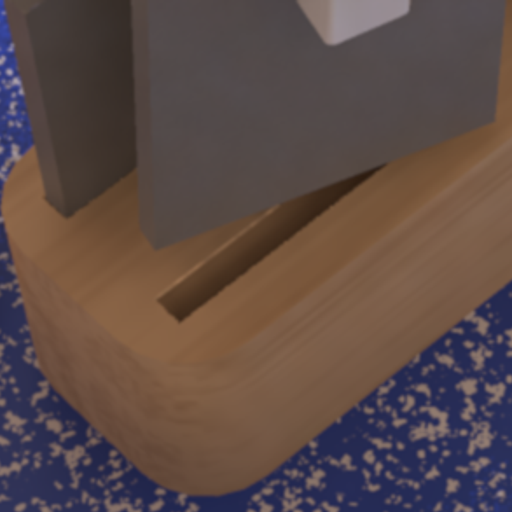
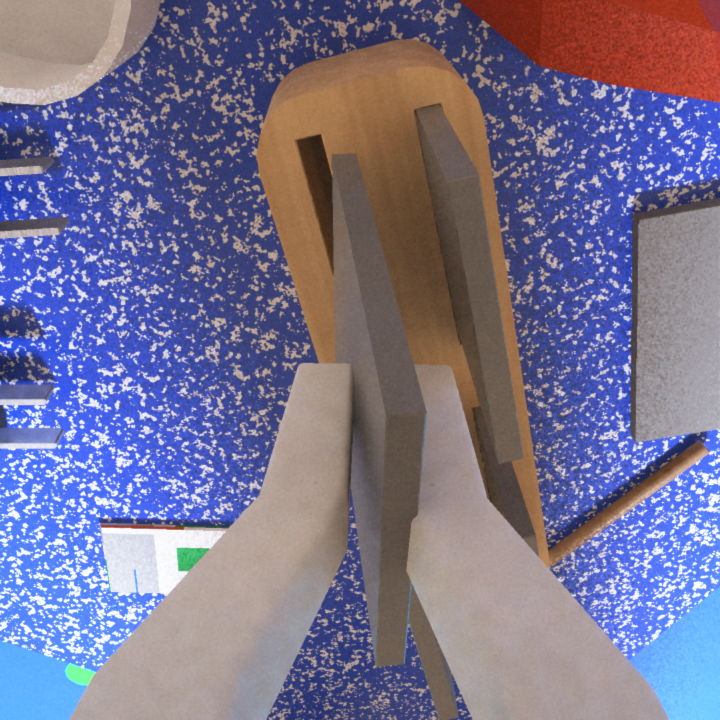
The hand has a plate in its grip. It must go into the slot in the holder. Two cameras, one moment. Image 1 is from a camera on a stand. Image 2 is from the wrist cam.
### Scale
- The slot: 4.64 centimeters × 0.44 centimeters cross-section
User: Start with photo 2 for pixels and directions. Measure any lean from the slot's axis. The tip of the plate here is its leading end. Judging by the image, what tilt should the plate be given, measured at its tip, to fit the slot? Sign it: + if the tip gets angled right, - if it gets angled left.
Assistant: 4°
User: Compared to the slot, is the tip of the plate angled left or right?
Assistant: Left.
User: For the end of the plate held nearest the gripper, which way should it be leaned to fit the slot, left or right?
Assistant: left
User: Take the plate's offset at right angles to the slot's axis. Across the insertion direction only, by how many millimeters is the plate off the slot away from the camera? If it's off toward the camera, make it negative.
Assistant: +1.3 mm
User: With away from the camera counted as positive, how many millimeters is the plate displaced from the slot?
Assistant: 1.3 mm
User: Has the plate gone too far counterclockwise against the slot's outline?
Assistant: No
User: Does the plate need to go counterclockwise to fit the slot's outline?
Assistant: Yes
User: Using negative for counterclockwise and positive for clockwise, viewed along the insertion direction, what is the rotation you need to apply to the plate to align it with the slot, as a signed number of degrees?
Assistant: -13°
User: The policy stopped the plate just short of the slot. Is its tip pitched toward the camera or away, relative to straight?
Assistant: Its tip is pitched toward the camera.
